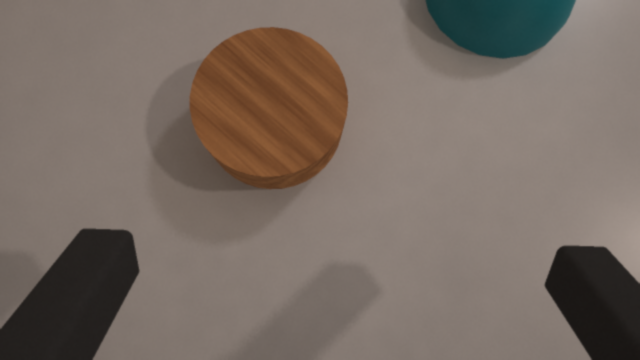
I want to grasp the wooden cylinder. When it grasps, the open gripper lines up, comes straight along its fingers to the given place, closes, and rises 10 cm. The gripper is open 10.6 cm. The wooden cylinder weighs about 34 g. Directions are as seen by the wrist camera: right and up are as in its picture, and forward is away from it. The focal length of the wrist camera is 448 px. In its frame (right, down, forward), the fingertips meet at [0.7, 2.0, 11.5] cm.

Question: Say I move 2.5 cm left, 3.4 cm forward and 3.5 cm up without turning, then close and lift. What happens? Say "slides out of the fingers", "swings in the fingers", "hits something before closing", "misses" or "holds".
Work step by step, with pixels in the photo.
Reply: Open fingertips: [102, 128] and [423, 141]
Their height above the table: 2.8 cm
Way in: clear.
The fingers overlap it by 0.1 cm from their tips.
They meet a corner or a slope.
That's too steep for friction to hold.
Answer: slides out of the fingers
